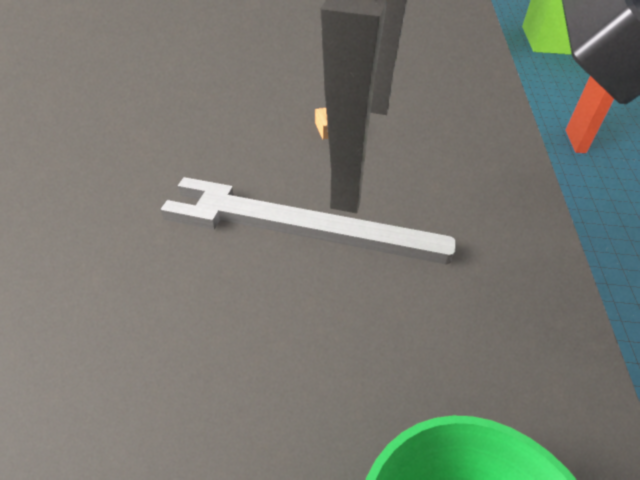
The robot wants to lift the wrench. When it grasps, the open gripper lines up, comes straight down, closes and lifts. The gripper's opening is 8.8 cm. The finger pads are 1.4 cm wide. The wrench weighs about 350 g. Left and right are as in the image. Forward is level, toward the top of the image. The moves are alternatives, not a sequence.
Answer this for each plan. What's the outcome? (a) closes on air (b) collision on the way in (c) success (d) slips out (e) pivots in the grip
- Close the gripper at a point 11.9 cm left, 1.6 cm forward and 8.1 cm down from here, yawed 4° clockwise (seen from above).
b
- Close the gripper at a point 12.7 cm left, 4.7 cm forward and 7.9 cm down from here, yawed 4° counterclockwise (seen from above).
e
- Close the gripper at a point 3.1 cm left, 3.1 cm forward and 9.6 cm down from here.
b
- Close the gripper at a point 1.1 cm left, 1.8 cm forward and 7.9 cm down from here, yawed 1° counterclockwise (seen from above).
c
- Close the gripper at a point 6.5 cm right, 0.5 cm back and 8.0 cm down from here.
e
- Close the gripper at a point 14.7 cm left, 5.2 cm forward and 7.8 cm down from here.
a
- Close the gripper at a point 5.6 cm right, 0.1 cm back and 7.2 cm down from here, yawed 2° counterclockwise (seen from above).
a
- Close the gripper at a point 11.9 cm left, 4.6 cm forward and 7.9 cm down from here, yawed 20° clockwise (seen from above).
e
